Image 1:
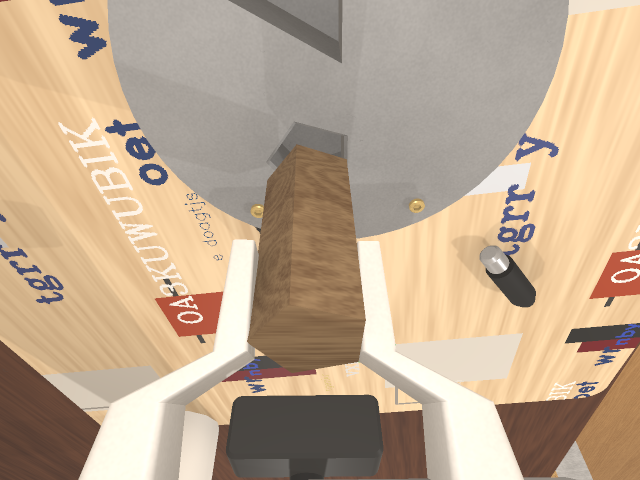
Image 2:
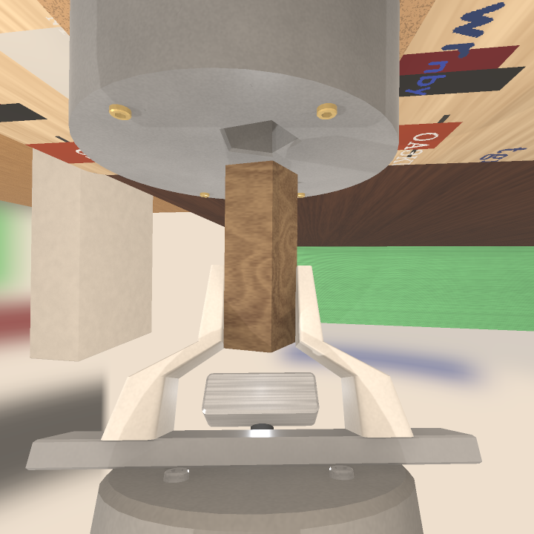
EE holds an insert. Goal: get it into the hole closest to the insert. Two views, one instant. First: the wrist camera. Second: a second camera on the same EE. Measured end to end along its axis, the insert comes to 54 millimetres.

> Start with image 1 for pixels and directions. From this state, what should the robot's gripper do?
Twist the insert 3° counterclockwise, as seen from its tail end. Then push it straight in.
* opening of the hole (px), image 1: x=310, y=160
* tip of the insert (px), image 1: x=310, y=180
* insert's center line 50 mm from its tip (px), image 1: x=310, y=326
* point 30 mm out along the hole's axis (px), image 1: x=311, y=225
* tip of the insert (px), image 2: x=259, y=173
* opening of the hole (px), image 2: x=259, y=141
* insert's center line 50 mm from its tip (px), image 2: x=258, y=330
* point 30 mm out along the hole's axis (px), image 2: x=258, y=234
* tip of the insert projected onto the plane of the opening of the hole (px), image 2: x=259, y=141
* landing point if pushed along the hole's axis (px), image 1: x=310, y=160
